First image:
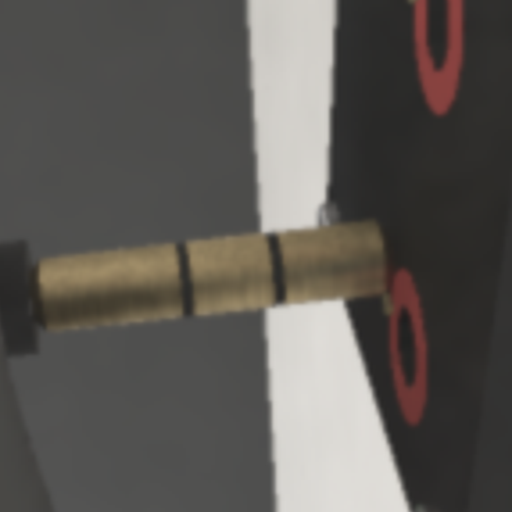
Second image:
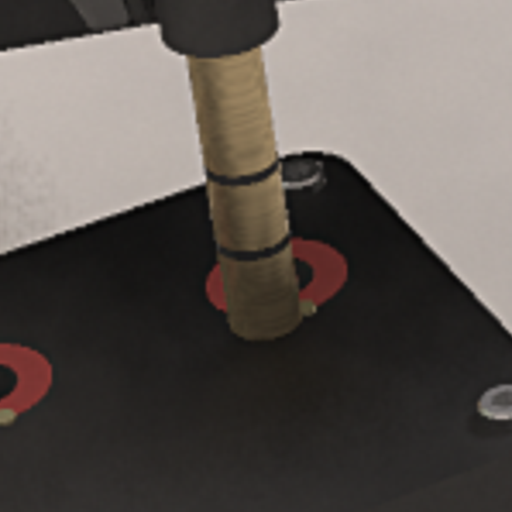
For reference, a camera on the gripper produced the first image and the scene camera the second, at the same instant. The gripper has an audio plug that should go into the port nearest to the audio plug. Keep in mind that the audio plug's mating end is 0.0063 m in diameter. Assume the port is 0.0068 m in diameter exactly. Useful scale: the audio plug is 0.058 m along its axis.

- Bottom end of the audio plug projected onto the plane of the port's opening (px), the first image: (391, 256)
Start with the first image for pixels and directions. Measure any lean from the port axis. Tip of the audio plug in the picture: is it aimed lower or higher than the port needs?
higher
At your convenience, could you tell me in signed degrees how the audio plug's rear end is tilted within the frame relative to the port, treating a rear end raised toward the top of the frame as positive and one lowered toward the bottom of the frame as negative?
-2.6°
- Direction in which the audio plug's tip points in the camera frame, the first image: [0.99, -0.11, -0.12]
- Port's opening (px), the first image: (407, 346)
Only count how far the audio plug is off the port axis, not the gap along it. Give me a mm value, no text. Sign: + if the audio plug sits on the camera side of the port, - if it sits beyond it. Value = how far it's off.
-4
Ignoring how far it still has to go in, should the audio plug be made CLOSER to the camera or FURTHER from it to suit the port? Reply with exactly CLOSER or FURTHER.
CLOSER
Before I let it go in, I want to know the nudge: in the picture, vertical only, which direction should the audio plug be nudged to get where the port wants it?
Down
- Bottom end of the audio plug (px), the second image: (267, 328)
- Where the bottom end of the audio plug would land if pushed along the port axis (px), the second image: (267, 331)
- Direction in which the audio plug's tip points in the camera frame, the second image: [0.03, 0.82, 0.57]
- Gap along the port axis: 0 mm
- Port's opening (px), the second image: (276, 278)
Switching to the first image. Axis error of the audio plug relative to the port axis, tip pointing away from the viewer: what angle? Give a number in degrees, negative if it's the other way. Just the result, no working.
-0.4
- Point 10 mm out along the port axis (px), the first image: (281, 354)
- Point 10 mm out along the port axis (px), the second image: (258, 185)
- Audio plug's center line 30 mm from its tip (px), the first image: (32, 296)
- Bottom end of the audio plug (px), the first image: (388, 256)
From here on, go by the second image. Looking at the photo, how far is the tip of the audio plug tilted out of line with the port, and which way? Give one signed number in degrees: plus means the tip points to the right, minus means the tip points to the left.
-1.9°
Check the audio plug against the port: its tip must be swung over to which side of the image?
Right
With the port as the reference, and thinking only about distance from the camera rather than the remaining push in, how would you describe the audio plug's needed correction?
Further from the camera
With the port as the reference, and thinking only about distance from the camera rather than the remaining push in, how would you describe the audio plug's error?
Closer to the camera than the target
